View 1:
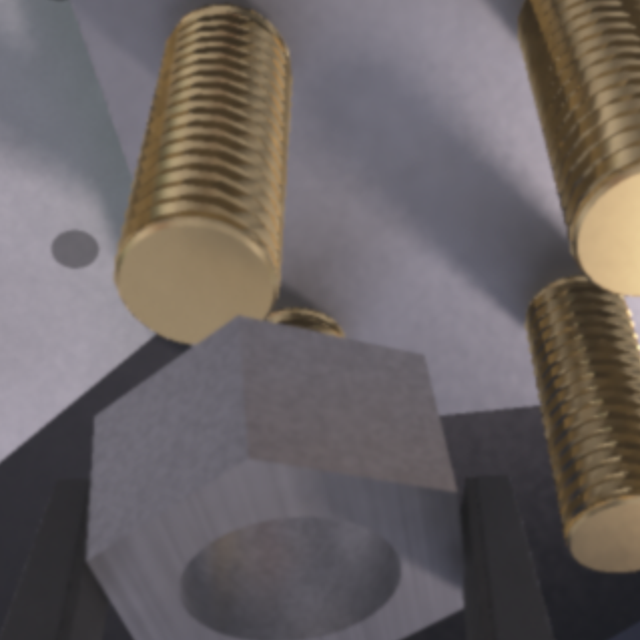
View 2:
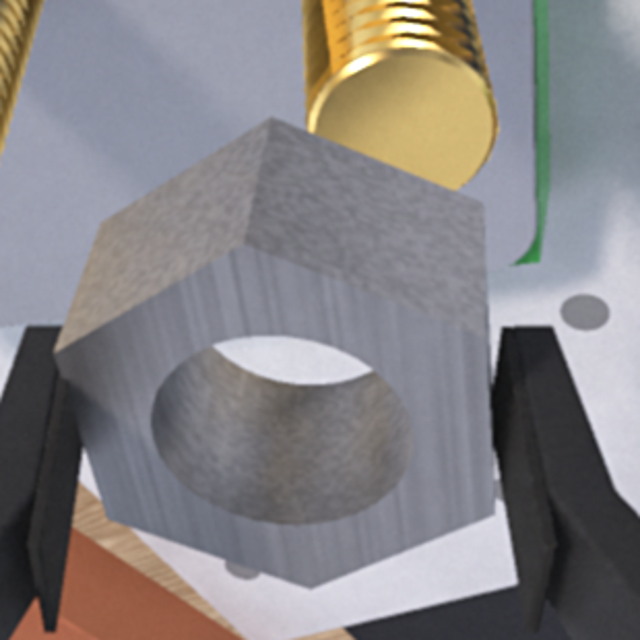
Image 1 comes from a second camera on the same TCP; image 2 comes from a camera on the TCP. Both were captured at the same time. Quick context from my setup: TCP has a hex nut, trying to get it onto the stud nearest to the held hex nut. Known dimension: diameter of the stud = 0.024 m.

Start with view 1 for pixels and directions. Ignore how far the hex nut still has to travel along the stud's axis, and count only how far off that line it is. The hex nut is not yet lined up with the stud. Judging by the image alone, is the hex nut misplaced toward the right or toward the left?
Toward the right
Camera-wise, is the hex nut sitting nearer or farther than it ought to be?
nearer
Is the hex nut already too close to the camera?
Yes
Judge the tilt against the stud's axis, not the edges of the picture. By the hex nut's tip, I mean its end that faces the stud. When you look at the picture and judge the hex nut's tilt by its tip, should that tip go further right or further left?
The tip should go further right.
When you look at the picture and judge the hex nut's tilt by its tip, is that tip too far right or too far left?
The tip is too far left.
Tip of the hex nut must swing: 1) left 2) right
2
